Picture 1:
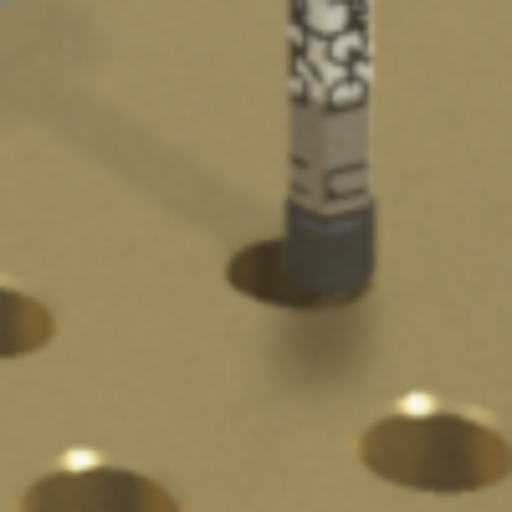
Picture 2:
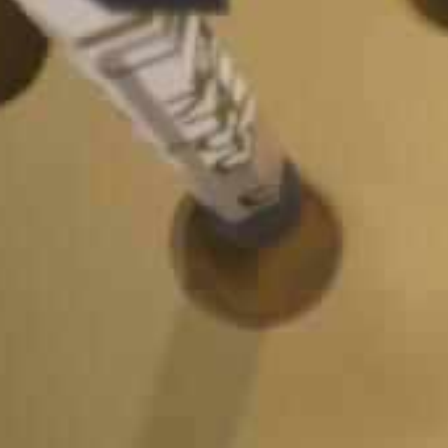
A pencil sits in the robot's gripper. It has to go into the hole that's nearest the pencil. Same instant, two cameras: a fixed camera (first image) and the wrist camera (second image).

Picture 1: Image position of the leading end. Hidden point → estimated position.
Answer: (330, 274)
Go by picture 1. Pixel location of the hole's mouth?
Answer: (299, 266)
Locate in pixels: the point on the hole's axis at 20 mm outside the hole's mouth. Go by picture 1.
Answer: (313, 81)
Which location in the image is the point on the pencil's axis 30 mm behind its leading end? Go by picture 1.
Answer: (331, 11)
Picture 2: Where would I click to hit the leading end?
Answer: (257, 200)
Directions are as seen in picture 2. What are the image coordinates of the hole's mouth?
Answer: (256, 242)
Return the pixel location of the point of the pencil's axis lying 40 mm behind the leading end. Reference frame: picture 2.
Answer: (137, 38)
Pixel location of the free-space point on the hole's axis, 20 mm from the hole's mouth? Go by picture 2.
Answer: (172, 181)
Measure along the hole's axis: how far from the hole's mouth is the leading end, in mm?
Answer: 1 mm
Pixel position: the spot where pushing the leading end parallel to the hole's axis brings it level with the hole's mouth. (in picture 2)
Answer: (259, 202)
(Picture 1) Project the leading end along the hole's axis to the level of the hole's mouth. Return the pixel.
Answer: (330, 279)
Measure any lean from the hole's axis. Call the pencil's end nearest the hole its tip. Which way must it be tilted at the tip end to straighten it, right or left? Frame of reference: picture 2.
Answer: right
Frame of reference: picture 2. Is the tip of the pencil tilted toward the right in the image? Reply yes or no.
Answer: no
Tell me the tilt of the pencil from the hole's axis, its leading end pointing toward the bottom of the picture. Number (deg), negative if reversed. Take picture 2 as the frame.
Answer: 0
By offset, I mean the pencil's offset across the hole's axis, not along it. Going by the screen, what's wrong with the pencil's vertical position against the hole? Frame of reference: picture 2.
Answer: It's high
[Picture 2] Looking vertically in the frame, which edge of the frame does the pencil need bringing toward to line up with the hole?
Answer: The bottom edge
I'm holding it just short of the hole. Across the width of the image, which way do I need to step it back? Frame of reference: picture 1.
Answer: To the left.
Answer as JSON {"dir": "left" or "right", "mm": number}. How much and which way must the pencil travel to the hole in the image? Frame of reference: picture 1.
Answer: {"dir": "left", "mm": 3}
